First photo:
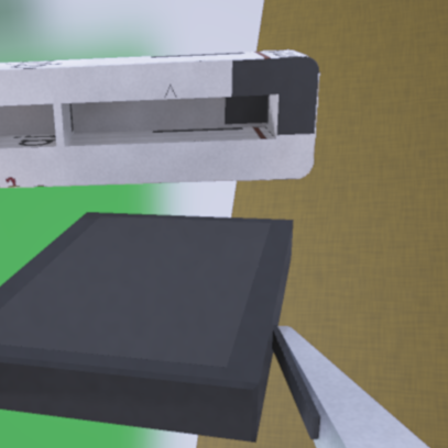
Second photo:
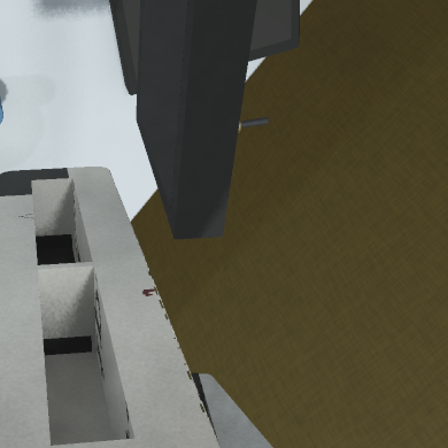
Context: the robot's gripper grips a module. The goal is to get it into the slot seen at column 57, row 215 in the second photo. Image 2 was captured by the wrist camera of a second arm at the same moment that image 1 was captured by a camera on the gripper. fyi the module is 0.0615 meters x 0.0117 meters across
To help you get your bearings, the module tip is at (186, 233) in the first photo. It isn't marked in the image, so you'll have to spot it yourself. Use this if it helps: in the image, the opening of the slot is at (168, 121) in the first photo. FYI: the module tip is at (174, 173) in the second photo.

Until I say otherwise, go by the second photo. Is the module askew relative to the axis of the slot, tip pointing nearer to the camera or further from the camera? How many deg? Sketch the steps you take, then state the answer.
If it were straight, the module would be seen about 73° from end-on
It's seen about 60° from end-on
Its rear end leans 73 - 60 = 13° nearer to the camera, so its tip points further from the camera
Final answer: 13 degrees further

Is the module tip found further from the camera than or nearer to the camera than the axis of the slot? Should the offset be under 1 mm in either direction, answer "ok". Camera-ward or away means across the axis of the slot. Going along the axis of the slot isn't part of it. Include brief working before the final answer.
Tip at (174, 173), slot at (57, 215)
Gap along the axis ≈ 8.0 mm
Pushed straight in, it lands at (173, 202)
Its miss has a component of 11.1 px further from the camera
Scale that way ≈ 1.29 px/mm
Offset = 11.1 / 1.29 = 8.6 mm
Final answer: further

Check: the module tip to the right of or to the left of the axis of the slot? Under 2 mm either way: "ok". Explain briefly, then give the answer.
Tip at (174, 173), slot at (57, 215)
Gap along the axis ≈ 8.0 mm
Pushed straight in, it lands at (173, 202)
Its miss has a component of 115.7 px to the right
Scale that way ≈ 3.74 px/mm
Offset = 115.7 / 3.74 = 30.9 mm
Final answer: right
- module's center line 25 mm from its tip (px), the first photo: (167, 262)
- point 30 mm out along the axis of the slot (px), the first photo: (169, 140)
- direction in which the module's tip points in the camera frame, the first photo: [0.29, -0.40, 0.87]
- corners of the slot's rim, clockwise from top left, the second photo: (31, 180), (72, 178), (92, 261), (37, 265)
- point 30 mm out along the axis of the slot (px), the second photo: (50, 96)
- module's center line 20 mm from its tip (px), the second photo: (180, 101)
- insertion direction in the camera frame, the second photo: [0.02, 0.86, 0.51]
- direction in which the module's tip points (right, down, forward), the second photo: [0.00, 0.72, 0.69]
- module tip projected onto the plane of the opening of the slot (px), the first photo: (185, 225)

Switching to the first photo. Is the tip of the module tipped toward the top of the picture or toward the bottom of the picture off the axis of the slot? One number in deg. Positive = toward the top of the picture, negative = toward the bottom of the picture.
+1

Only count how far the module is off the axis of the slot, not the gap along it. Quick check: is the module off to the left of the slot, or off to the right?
It's off to the right.

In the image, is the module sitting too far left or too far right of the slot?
Right
